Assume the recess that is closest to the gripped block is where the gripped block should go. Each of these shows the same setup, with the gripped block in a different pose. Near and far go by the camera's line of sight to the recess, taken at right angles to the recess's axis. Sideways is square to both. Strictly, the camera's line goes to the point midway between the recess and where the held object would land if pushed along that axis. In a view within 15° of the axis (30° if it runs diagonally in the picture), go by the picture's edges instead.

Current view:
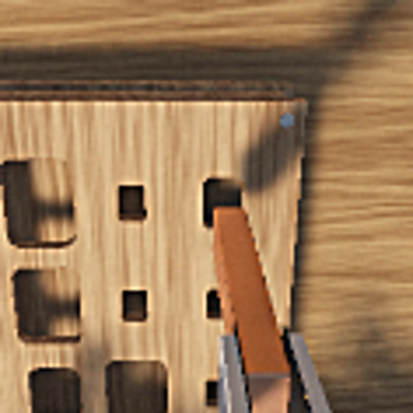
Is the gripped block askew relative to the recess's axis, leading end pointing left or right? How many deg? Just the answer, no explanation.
0.0 degrees
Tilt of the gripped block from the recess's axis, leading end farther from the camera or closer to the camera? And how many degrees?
0.0 degrees
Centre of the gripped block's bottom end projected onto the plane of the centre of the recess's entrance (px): (223, 203)

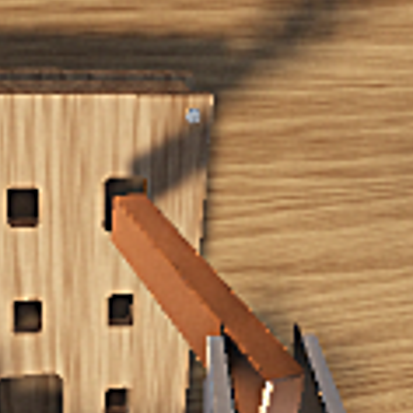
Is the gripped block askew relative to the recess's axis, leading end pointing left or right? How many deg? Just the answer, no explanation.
Left, 11.0 degrees
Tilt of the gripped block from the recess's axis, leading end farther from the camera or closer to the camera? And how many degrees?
Closer, 6.9 degrees
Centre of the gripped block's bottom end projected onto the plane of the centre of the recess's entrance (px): (120, 200)

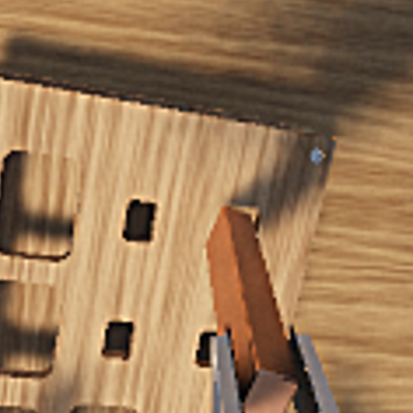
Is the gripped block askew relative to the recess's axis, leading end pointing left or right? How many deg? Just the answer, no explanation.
Right, 8.4 degrees
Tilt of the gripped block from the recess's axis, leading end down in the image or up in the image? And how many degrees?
Up, 8.0 degrees
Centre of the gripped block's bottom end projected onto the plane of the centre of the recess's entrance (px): (226, 228)

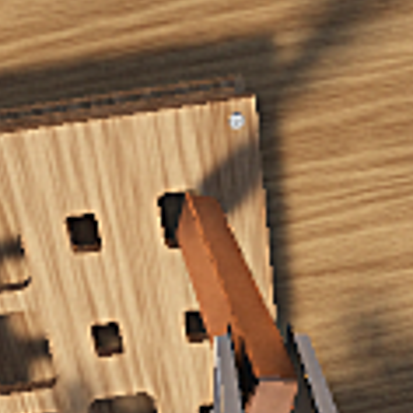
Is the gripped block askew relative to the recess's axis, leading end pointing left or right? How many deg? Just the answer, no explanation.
Left, 5.2 degrees
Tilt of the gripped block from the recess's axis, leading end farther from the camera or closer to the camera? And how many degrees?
Closer, 3.9 degrees
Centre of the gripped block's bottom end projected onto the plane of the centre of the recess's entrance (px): (196, 215)

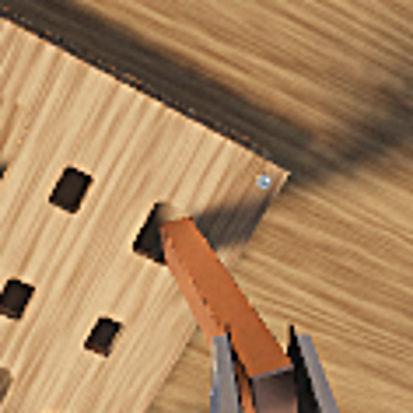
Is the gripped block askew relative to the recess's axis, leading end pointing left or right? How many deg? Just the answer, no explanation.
Left, 5.4 degrees
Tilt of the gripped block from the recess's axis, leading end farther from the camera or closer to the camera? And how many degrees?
Closer, 3.5 degrees
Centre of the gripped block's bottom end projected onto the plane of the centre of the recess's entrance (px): (177, 240)

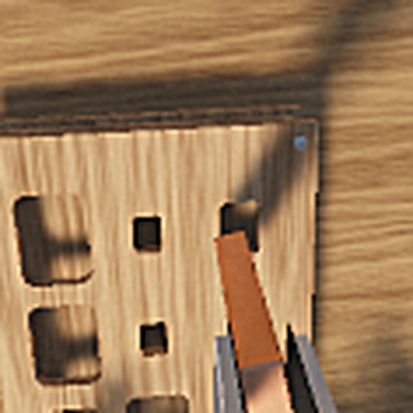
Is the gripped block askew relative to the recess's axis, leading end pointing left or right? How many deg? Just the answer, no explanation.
Right, 2.4 degrees
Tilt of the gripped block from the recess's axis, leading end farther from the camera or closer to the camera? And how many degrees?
Farther, 4.6 degrees
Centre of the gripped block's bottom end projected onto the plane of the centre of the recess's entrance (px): (227, 237)

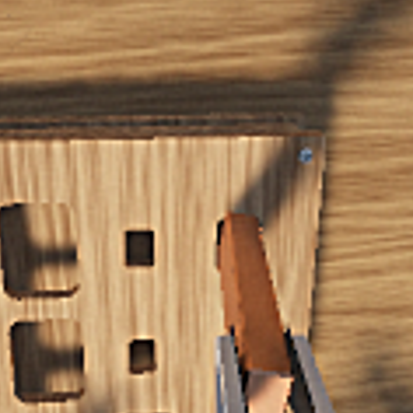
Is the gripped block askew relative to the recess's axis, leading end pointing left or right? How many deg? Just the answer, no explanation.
Right, 5.7 degrees
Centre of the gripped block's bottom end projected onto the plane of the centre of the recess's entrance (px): (237, 234)

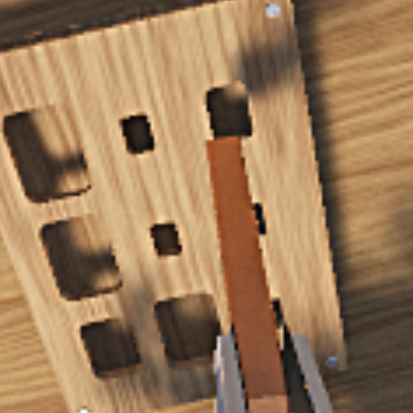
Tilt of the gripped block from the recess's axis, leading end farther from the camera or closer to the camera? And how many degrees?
Closer, 20.3 degrees
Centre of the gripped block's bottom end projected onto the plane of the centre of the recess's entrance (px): (216, 126)
